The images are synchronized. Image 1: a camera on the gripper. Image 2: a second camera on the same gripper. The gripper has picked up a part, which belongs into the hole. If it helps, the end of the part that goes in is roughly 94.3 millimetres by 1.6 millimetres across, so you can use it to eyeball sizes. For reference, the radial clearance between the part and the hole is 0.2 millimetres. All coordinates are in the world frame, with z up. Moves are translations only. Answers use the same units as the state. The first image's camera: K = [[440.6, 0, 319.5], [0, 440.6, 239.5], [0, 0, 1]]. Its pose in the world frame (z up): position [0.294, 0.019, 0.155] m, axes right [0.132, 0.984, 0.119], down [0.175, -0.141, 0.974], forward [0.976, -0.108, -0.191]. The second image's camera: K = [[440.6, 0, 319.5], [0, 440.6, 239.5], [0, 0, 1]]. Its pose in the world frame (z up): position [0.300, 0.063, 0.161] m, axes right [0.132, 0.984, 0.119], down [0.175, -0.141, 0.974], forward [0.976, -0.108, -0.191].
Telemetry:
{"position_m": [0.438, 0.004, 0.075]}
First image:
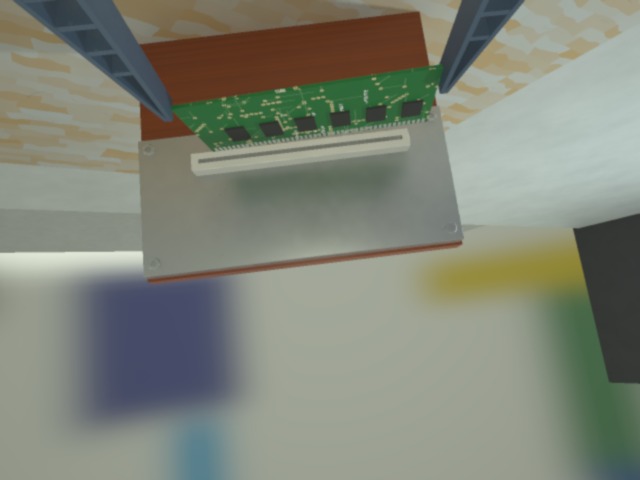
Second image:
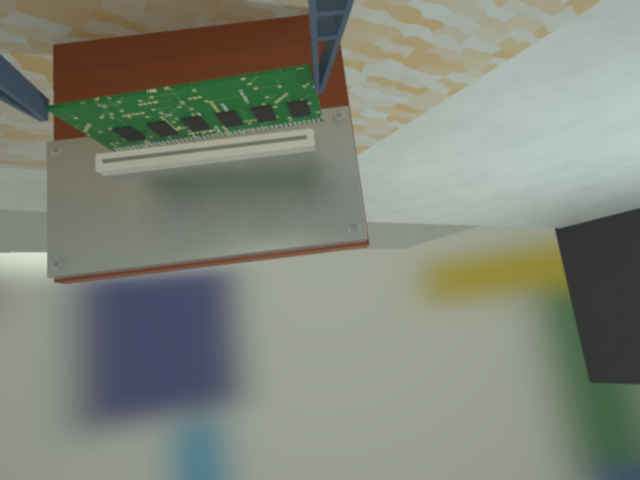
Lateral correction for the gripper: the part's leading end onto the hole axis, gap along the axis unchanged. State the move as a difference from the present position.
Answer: [-0.001, -0.008, 0.001]
